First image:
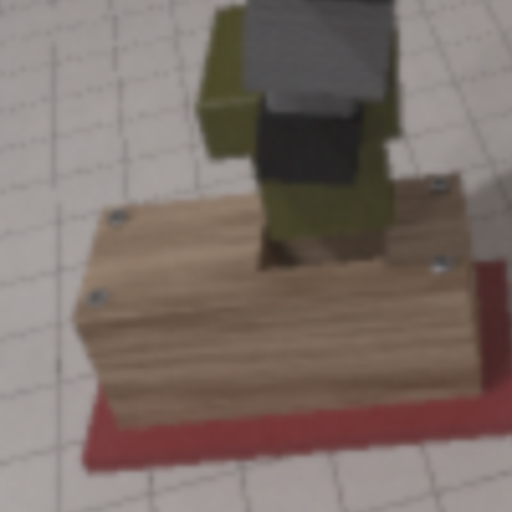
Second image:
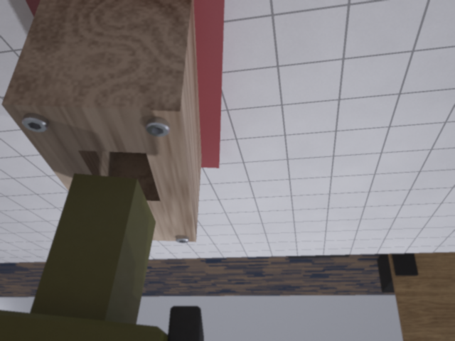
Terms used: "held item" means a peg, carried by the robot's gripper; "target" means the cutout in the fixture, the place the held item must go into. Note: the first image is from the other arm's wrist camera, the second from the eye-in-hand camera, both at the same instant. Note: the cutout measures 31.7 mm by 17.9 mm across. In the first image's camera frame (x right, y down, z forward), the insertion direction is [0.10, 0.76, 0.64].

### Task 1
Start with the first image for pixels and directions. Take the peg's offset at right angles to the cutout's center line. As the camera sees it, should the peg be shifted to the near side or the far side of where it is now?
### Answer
the far side

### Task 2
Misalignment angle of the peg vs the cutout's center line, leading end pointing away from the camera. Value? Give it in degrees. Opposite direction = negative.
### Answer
-4

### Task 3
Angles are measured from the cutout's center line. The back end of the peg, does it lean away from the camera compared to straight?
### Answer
Yes
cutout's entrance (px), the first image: [323, 239]
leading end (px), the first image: [333, 213]
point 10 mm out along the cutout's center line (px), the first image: [316, 209]
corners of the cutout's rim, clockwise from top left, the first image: [263, 220], [388, 207], [387, 258], [256, 271]
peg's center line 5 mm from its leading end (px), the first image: [330, 197]
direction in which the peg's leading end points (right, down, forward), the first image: [0.10, 0.80, 0.59]
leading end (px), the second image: [119, 200]
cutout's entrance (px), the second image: [124, 178]
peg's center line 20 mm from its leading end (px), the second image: [102, 272]
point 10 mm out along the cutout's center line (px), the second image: [118, 210]
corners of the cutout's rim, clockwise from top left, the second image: [77, 150], [146, 153], [160, 201], [106, 199]
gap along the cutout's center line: 8.7 mm
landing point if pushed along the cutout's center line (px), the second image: [124, 172]
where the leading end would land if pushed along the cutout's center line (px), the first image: [339, 239]
